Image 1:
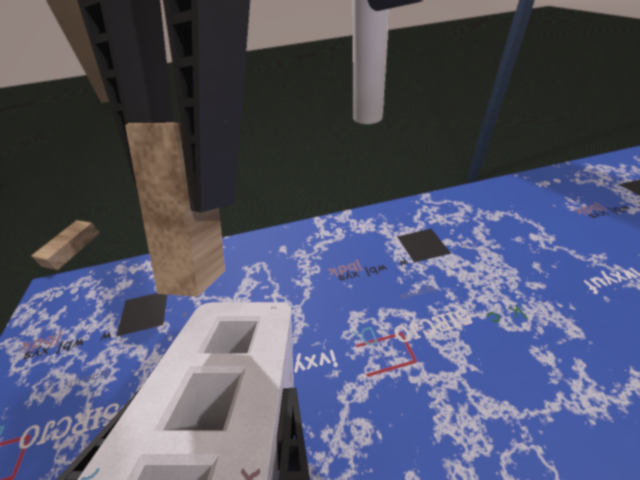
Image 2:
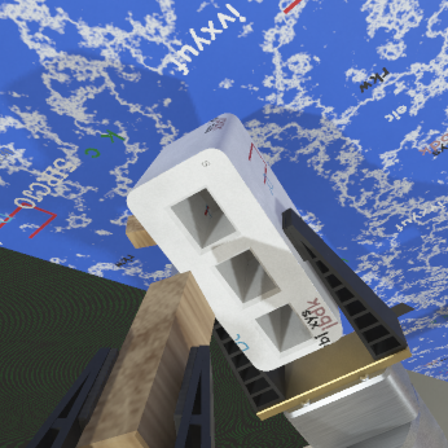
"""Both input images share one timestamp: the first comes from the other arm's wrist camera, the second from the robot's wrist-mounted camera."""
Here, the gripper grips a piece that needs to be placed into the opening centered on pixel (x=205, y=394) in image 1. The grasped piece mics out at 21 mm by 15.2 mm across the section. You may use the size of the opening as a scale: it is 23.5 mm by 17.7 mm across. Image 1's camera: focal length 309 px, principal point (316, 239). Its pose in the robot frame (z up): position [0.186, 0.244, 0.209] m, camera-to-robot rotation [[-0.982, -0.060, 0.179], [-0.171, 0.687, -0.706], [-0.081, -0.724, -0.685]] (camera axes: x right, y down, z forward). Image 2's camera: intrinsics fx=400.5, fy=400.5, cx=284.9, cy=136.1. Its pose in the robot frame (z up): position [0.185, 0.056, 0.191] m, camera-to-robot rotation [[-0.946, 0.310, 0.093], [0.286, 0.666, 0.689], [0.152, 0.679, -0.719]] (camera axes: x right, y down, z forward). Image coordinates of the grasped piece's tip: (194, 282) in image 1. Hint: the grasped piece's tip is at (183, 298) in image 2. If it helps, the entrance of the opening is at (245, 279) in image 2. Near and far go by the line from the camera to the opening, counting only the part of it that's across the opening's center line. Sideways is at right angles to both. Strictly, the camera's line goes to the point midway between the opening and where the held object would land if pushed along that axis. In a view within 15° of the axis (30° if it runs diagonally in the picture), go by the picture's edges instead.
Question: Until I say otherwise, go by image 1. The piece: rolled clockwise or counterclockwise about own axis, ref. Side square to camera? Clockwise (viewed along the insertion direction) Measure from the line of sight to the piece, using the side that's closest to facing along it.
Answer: clockwise
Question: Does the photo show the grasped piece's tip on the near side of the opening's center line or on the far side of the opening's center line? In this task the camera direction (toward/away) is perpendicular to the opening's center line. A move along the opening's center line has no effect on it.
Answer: far side
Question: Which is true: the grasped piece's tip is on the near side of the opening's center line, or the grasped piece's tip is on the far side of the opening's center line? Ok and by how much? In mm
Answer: far side, 24.6 mm
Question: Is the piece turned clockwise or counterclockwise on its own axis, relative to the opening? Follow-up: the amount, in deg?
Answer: clockwise, 9°
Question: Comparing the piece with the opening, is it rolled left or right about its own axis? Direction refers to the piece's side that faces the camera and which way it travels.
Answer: left
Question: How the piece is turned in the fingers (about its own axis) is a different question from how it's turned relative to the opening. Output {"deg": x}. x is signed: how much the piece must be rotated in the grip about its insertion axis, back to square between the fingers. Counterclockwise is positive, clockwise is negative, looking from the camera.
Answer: {"deg": -20}
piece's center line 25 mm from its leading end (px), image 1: (184, 217)
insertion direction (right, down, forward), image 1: [0.00, 0.95, 0.32]
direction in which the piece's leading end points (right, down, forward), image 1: [0.01, 0.95, 0.32]
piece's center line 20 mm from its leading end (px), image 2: (169, 344)
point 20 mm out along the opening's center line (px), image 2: (241, 313)
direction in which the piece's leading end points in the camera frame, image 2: [-0.01, -0.33, 0.94]
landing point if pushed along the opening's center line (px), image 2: (199, 249)
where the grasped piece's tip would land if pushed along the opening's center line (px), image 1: (203, 349)
